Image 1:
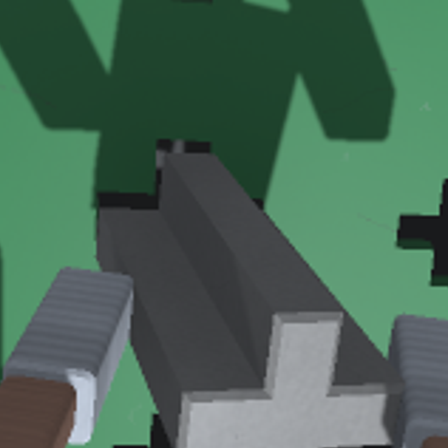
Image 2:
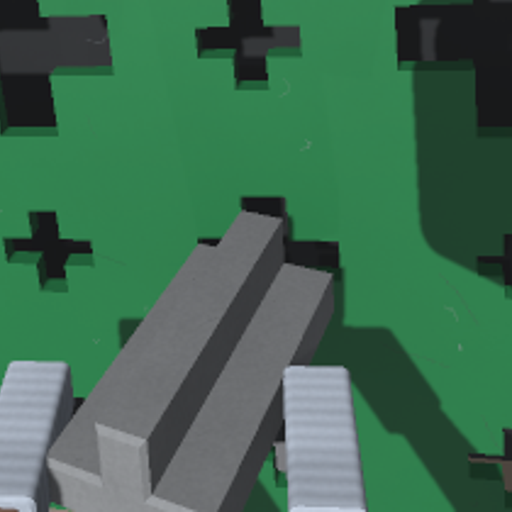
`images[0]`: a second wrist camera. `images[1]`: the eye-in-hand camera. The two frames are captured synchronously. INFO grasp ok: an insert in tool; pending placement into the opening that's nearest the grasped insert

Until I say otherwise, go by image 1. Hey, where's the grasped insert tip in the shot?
(179, 231)
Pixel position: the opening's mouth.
(180, 220)
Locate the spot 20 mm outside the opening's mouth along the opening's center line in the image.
(178, 277)
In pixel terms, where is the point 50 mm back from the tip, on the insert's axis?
(292, 417)
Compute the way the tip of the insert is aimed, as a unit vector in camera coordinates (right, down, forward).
[-0.27, -0.32, 0.91]
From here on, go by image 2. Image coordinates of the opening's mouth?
(268, 259)
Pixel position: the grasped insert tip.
(265, 273)
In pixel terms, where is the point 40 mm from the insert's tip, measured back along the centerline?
(163, 447)
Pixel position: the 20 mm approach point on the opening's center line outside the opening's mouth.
(255, 336)
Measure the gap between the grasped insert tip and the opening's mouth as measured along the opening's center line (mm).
4.2 mm
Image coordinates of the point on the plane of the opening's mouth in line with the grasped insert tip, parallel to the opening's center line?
(268, 259)
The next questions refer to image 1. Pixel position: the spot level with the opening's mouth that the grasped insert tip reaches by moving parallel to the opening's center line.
(180, 220)
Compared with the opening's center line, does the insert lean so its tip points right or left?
Left
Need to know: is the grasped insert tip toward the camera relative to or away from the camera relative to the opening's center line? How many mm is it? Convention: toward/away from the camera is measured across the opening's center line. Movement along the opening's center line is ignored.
0.0 mm
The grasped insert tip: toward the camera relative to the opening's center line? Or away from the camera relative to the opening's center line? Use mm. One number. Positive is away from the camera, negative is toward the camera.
0.0
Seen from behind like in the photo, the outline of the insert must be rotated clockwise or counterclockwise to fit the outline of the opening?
counterclockwise
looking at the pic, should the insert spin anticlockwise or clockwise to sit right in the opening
anticlockwise
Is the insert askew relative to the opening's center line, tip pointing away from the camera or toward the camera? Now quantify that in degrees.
Toward, 1°
